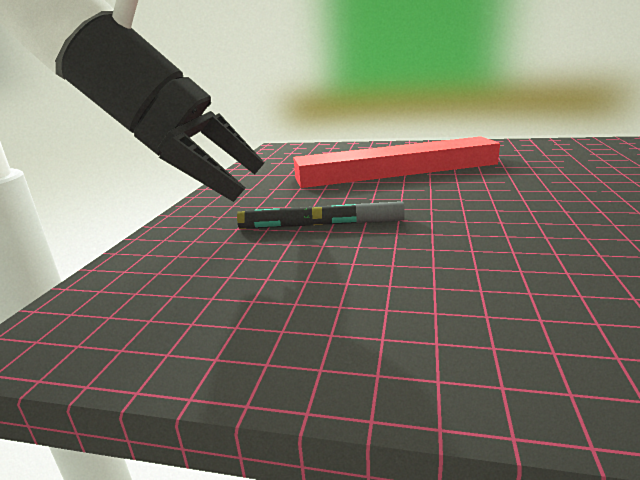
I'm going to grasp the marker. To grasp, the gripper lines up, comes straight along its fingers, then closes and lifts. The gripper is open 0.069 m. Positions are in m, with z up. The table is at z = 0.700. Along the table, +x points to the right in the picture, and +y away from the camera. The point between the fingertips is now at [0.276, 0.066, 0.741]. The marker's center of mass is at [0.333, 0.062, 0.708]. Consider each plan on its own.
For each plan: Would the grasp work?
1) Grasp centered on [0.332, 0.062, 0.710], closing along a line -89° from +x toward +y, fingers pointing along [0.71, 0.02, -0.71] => Yes
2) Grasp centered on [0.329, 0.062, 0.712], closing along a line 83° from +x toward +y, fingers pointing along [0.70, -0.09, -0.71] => Yes
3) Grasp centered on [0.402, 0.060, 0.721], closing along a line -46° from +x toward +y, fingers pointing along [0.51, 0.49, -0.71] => No
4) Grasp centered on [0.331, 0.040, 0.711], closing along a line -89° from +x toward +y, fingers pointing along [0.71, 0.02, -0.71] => Yes
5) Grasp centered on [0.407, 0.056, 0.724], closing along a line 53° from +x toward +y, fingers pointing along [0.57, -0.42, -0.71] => No
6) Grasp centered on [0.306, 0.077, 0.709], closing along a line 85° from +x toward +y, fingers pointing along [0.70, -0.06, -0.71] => Yes
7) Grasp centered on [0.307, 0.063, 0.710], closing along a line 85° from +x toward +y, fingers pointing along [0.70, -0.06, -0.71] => Yes
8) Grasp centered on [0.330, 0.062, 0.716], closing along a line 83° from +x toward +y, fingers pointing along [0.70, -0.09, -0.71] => Yes
